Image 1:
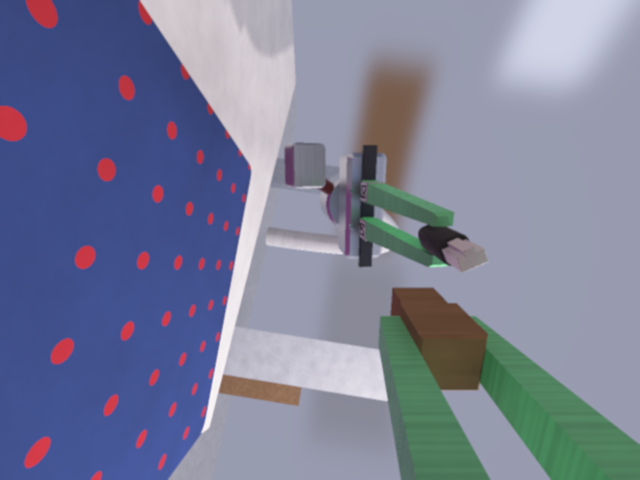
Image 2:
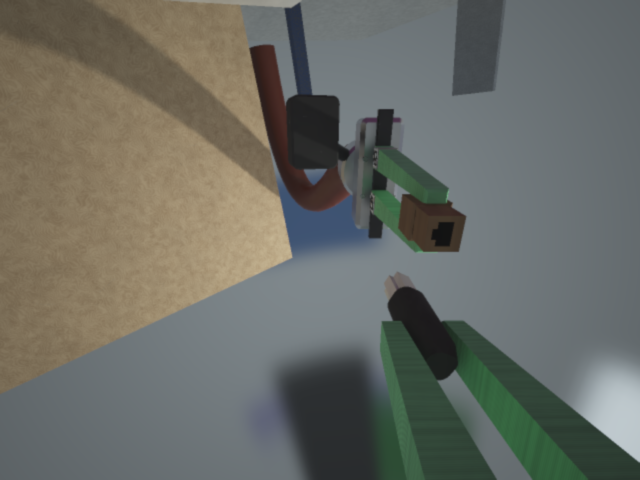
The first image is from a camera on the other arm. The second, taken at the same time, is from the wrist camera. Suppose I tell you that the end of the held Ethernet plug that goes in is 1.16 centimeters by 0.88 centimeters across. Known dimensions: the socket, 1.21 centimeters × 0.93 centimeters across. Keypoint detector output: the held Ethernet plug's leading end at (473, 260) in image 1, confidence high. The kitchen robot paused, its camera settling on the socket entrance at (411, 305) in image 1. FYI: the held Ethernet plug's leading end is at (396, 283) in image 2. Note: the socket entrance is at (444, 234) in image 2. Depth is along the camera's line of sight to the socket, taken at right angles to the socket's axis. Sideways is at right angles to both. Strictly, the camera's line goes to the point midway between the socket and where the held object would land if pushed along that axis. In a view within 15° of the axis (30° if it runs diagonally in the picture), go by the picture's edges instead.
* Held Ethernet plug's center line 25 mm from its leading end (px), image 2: (413, 316)
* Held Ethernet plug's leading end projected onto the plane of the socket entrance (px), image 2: (395, 281)
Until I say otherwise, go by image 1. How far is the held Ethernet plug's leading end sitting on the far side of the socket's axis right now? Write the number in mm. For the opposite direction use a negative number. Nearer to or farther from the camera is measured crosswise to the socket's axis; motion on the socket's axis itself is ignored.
5
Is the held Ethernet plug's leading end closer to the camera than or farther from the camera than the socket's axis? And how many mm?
5 mm farther
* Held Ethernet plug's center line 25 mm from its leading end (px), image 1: (446, 244)
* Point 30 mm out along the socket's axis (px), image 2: (480, 265)
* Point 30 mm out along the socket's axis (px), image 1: (393, 278)
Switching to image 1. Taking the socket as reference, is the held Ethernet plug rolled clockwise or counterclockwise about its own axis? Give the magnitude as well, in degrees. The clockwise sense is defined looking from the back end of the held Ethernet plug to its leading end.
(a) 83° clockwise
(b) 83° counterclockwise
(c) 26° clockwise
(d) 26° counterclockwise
c
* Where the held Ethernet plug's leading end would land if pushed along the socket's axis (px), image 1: (475, 261)
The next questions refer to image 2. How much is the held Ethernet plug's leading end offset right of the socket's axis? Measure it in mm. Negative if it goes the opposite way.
-31
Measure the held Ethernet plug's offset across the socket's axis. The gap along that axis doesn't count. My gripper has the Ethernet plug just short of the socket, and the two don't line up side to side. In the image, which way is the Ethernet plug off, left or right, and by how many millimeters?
Left, 31 mm
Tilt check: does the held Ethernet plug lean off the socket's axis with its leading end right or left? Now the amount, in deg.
0°
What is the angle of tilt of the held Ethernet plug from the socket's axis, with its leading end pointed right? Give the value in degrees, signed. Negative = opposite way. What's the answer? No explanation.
0
